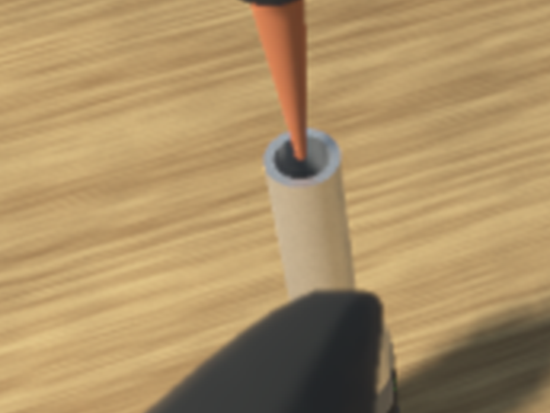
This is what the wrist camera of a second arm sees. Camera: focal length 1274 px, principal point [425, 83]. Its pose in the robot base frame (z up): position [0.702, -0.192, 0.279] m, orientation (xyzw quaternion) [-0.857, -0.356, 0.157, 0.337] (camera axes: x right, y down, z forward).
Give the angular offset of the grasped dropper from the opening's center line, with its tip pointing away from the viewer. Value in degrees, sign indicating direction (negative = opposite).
0

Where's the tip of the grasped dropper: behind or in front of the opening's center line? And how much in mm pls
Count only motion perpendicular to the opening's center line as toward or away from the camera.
0 mm

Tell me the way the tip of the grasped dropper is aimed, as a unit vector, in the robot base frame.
[0.00, 0.00, -1.00]

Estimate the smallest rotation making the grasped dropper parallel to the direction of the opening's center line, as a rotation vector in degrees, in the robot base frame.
[0, 0, 0]
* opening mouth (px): [302, 157]
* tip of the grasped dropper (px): [301, 155]
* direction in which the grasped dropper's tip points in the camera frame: [0.03, 0.69, 0.72]
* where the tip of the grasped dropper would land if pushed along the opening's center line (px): [302, 157]
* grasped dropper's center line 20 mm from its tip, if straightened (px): [289, 73]
